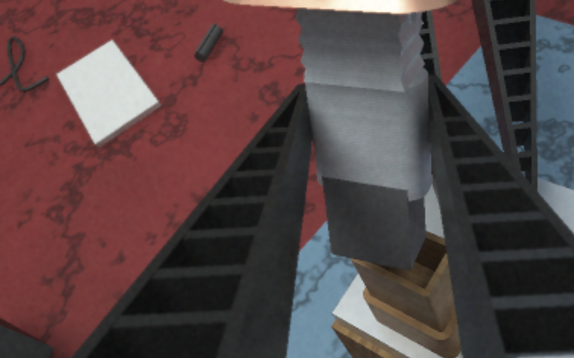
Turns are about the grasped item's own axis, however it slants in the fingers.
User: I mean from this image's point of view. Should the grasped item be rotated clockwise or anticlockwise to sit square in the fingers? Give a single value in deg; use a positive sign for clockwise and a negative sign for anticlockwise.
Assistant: -20.8

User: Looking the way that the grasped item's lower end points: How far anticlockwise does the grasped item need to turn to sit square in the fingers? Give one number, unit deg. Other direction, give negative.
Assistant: 20.8

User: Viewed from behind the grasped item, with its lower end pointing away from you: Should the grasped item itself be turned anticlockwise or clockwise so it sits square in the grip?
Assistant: Anticlockwise
